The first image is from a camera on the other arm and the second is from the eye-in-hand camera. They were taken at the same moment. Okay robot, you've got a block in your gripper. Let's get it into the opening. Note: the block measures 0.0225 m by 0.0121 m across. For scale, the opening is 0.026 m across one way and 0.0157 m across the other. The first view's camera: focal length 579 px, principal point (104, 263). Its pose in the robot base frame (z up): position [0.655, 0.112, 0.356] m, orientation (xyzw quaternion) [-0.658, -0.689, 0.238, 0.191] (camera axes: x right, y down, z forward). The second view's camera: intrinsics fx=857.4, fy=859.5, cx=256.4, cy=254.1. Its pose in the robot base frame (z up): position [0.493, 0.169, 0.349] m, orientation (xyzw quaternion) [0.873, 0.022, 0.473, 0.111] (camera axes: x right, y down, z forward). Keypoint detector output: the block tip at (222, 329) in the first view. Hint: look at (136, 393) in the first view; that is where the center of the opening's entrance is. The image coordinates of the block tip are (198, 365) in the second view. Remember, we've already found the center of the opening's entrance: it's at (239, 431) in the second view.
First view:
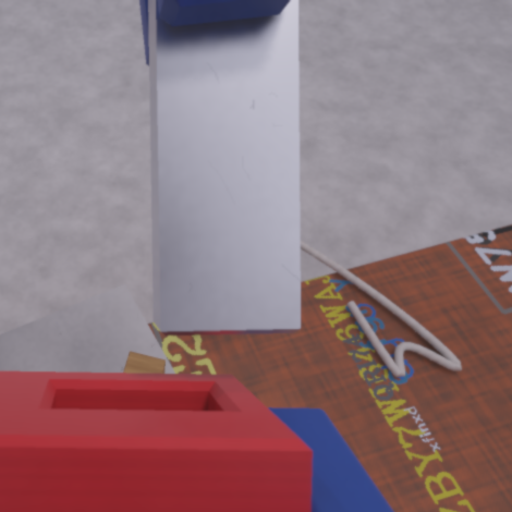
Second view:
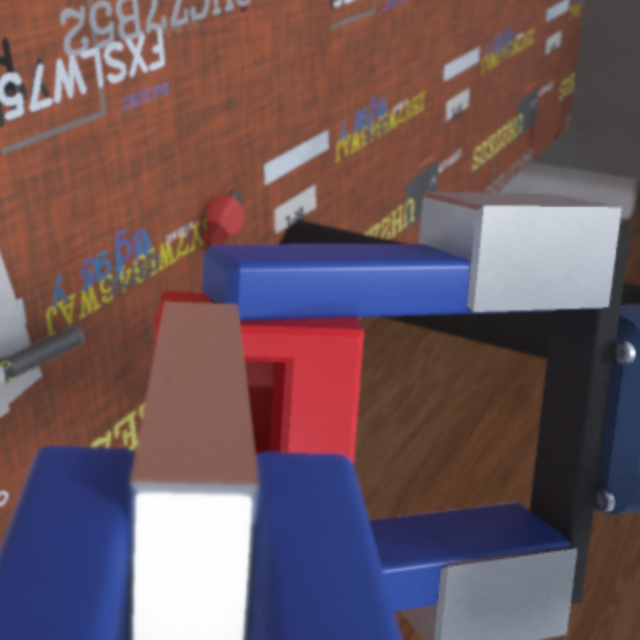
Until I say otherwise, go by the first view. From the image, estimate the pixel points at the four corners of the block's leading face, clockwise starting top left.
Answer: (158, 326), (274, 324), (293, 333), (165, 335)
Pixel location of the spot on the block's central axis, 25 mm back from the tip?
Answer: (220, 182)
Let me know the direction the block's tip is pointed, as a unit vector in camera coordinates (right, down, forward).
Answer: [0.02, 1.00, 0.03]
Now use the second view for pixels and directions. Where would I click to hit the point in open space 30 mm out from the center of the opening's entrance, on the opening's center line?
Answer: (246, 509)
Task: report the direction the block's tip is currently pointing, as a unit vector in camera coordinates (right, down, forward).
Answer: [-0.05, -0.22, 0.97]
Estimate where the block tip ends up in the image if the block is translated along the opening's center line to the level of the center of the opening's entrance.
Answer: (199, 350)
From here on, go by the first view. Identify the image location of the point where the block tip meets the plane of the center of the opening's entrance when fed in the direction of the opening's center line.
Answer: (221, 383)
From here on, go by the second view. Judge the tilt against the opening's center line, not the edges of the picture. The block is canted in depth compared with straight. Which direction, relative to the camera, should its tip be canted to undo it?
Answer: Away from the camera
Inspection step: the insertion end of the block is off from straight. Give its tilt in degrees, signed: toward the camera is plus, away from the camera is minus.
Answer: 2°
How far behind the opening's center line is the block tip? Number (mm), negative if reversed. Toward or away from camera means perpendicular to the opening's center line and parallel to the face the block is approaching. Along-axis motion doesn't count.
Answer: -16
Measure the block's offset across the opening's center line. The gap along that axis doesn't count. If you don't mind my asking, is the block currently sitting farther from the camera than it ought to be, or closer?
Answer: closer
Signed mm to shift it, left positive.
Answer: -7 mm
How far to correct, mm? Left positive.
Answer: -7 mm
